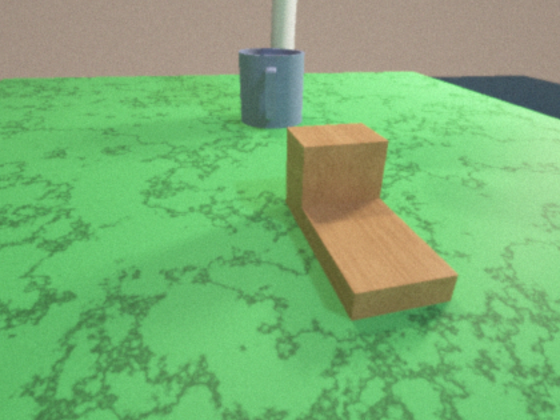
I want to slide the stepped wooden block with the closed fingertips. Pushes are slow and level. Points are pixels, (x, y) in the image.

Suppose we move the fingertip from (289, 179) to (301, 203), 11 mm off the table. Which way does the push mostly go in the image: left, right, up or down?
down

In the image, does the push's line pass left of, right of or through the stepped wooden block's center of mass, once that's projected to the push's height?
Left of it

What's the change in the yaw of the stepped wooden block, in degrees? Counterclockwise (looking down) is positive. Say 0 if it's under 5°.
12
